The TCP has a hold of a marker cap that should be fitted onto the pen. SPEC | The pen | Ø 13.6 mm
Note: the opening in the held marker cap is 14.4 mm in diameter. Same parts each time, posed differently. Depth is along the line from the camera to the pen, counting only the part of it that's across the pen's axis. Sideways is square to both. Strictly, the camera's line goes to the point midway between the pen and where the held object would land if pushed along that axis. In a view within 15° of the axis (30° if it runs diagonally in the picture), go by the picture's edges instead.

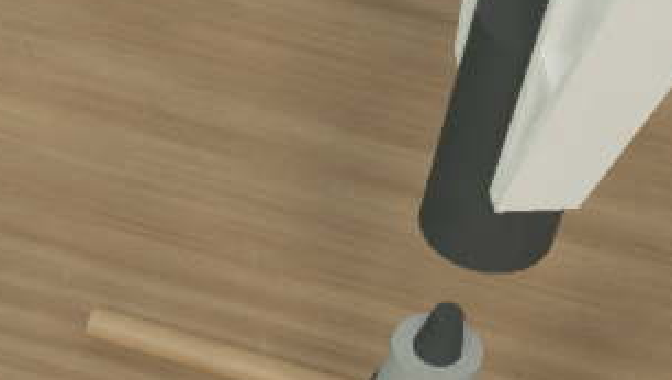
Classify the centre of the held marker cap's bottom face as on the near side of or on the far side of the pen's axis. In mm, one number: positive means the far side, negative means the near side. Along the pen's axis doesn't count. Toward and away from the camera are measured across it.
-2

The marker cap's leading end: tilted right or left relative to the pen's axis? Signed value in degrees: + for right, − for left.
1

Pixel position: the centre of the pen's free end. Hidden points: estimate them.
(448, 313)

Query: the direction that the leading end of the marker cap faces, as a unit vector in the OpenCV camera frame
[0.02, 0.62, 0.78]

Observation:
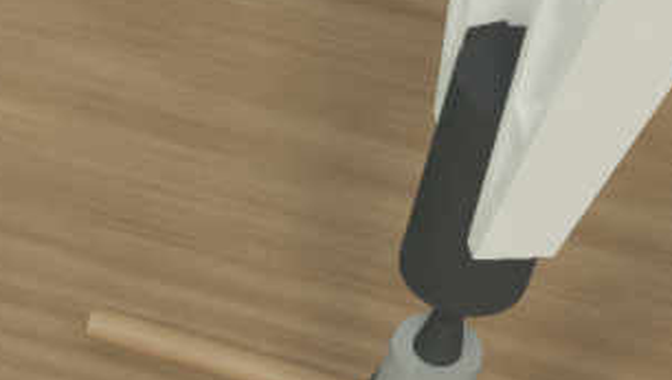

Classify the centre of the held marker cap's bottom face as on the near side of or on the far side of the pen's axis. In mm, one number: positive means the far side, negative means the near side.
0

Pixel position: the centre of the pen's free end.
(448, 313)

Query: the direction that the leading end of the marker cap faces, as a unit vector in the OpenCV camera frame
[0.02, 0.59, 0.81]

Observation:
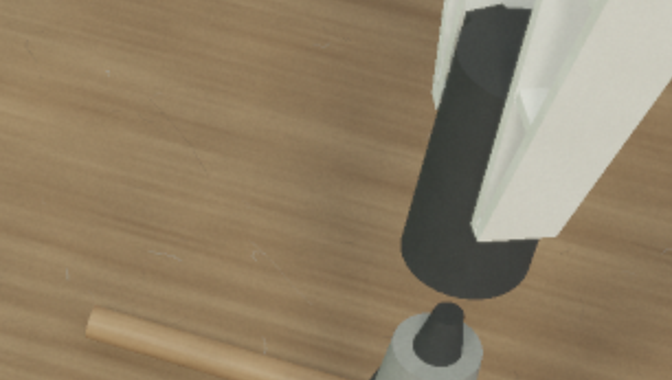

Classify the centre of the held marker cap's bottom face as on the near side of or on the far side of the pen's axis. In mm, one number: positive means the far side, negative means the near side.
4

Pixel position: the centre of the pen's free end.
(448, 313)

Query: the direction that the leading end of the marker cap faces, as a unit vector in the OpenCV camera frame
[0.01, 0.60, 0.80]

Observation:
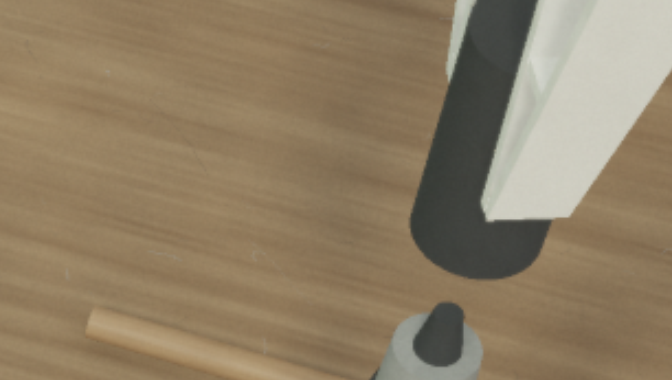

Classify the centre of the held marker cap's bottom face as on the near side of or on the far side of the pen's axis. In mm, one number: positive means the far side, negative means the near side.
0

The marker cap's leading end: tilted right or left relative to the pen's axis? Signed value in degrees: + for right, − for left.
0

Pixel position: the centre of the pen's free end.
(448, 313)

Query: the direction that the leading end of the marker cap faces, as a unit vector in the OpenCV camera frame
[0.02, 0.58, 0.81]

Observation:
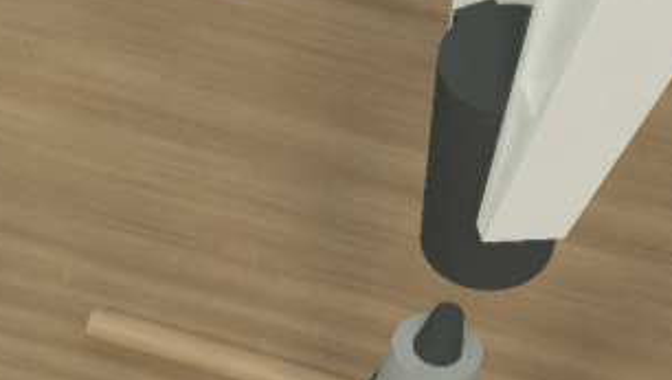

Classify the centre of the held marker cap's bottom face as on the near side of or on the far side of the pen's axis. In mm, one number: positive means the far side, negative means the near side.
1

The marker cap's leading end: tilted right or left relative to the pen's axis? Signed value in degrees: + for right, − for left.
6

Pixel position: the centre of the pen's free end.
(448, 313)

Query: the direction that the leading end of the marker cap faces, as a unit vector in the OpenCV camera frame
[0.17, 0.52, 0.84]
